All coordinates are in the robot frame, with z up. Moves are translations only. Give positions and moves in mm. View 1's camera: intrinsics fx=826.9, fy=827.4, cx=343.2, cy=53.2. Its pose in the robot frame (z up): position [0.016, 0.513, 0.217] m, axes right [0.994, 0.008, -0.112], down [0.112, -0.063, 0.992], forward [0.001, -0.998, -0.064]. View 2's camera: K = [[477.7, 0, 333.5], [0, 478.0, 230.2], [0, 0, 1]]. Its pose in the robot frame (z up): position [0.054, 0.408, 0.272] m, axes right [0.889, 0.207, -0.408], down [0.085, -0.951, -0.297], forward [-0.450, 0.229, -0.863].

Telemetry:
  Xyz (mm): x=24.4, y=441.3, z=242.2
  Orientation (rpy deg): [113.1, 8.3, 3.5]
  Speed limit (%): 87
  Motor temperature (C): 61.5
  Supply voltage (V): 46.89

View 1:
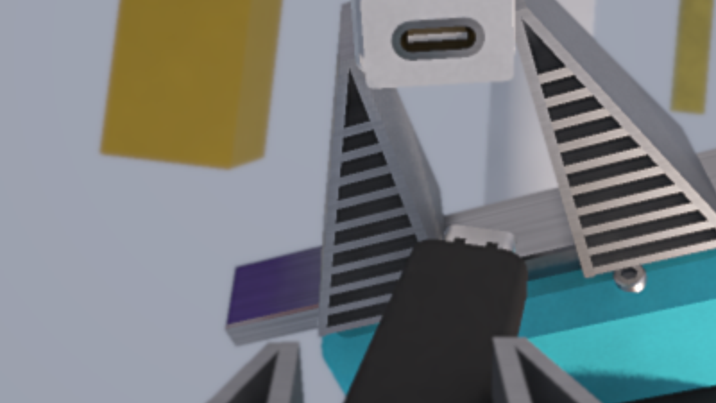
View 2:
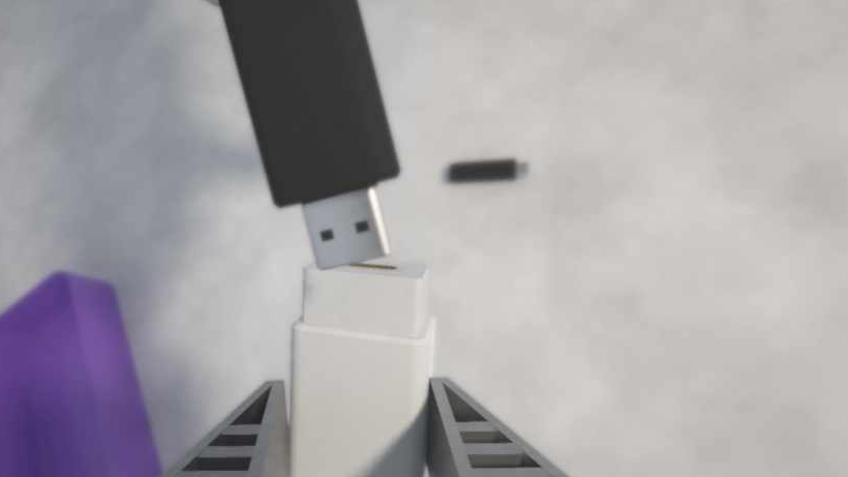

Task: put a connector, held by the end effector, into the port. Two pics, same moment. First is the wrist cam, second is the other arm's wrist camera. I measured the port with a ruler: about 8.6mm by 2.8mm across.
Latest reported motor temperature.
61.5 C
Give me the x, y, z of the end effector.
x=24.4, y=441.3, z=242.2
